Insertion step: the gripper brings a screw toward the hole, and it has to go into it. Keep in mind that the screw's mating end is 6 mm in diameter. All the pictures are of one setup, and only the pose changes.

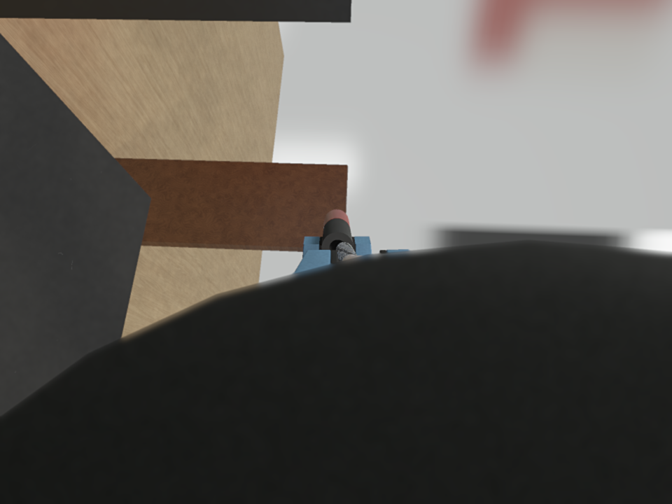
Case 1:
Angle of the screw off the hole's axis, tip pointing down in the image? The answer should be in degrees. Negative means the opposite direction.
4
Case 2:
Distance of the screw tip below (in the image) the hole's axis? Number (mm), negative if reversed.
-2.1
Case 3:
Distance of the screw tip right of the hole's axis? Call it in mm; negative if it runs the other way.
2.1
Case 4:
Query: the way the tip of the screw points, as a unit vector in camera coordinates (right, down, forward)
[-0.07, -0.21, 0.98]

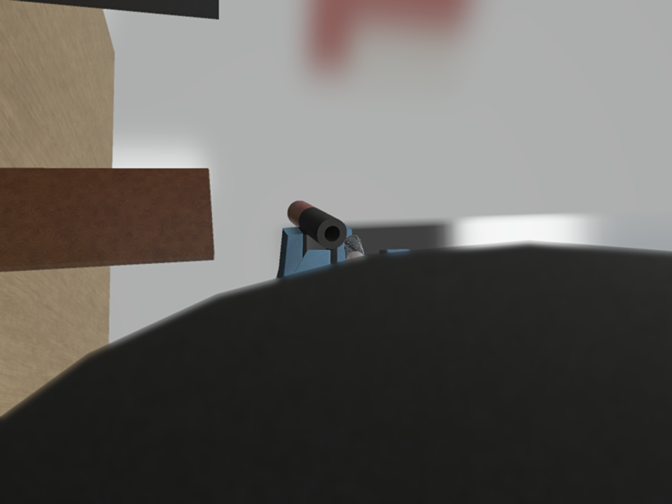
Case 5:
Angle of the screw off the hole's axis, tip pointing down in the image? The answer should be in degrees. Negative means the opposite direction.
0
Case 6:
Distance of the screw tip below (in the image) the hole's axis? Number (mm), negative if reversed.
0.2
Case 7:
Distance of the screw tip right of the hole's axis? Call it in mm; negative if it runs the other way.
2.2
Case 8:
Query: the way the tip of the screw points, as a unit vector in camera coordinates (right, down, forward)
[0.01, -0.28, 0.96]

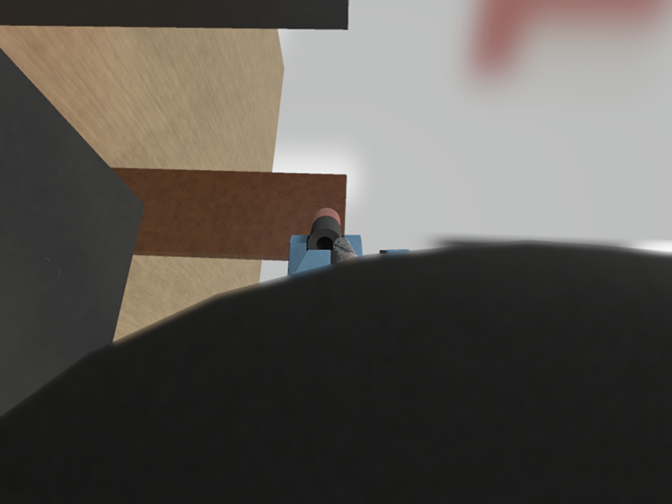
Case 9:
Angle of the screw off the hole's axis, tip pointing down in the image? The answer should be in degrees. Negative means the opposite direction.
0
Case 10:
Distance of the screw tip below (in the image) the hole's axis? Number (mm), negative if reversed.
0.0
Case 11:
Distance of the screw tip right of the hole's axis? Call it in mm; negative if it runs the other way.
5.7
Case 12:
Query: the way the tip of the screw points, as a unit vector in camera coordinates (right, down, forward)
[-0.10, -0.26, 0.96]

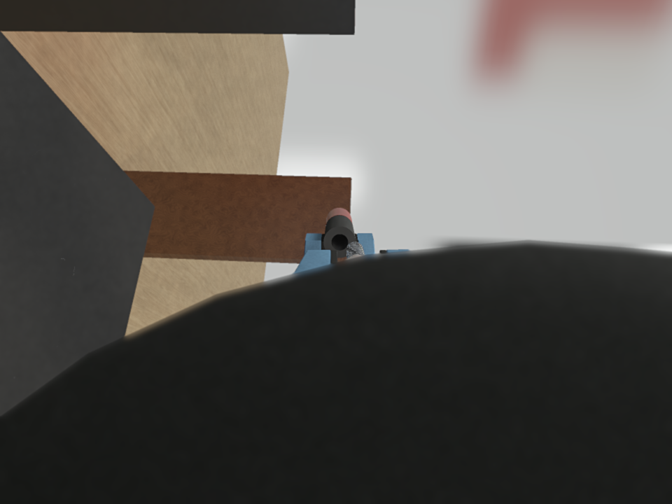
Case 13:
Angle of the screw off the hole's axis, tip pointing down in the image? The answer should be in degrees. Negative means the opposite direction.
2
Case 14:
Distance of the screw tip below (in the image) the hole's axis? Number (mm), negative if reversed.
0.8
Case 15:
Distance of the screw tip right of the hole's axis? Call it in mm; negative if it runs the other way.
5.1
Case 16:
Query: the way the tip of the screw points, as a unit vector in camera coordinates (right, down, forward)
[0.03, -0.21, 0.98]

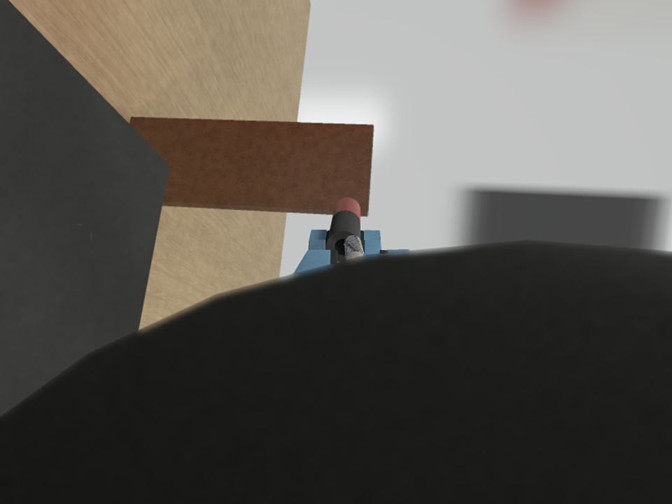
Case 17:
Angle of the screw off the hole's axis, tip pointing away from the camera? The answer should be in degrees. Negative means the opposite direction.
6
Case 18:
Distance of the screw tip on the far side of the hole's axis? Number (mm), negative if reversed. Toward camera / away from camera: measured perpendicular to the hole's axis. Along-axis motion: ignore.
-1.9
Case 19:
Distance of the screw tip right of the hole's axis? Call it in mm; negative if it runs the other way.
3.1
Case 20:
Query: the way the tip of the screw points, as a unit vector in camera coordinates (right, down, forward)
[0.01, -0.28, 0.96]

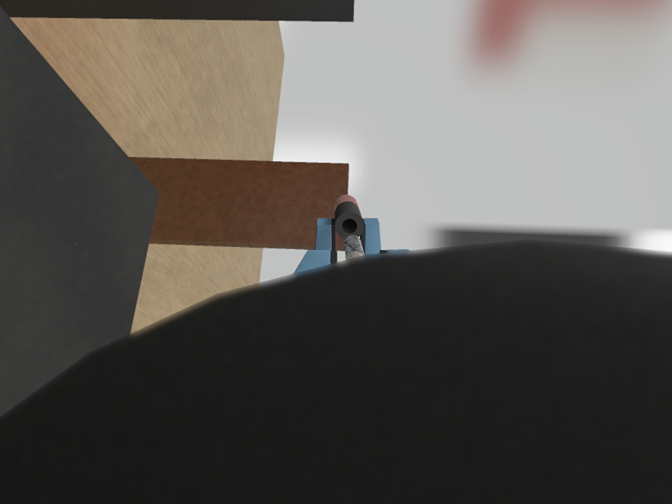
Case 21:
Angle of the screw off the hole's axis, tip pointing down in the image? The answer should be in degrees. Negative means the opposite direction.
0
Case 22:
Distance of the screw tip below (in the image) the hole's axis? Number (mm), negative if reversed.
0.0
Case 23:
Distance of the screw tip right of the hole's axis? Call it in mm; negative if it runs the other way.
0.0
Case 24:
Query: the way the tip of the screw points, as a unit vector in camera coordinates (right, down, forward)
[0.01, -0.28, 0.96]
